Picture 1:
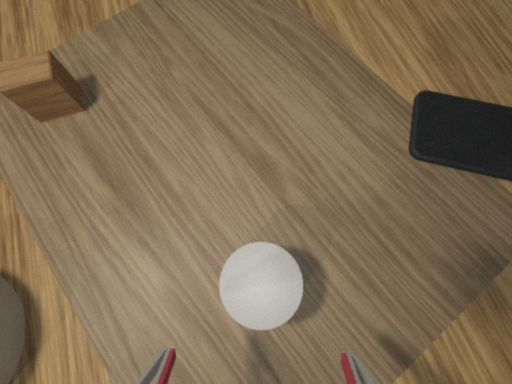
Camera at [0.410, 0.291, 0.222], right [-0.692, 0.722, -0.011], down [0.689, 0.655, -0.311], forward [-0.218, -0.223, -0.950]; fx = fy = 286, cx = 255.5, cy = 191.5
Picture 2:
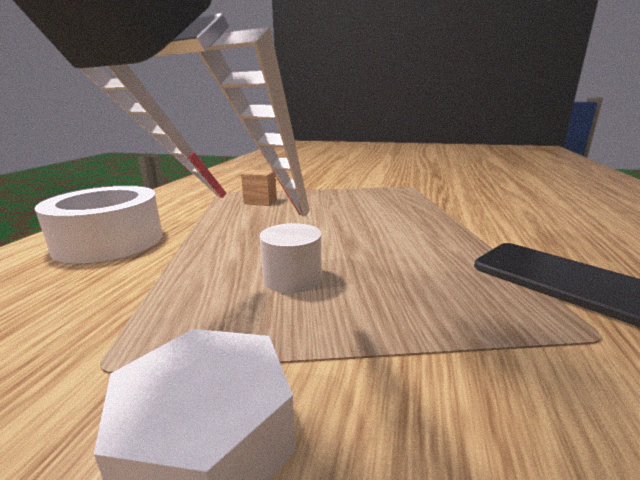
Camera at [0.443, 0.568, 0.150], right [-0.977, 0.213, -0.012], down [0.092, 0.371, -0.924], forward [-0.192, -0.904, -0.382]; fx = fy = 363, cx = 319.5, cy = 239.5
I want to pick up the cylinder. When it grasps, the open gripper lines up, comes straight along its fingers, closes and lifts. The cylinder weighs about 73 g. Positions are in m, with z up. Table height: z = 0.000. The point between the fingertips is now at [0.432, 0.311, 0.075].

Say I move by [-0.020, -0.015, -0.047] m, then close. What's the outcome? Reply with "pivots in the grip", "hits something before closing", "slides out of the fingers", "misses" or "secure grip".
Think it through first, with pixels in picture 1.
Open fingertips: [205, 292] and [322, 295]
Their height above the table: 0.028 m
Way in: clear.
The fingers overlap it by 0.019 m from their tips.
Width at the pads: 0.048 m
Once gripped, the pads press on it about 10° from head-on.
Weight: about 73 g
Center of mass: [260, 284]
The pads can hold that.
Answer: secure grip
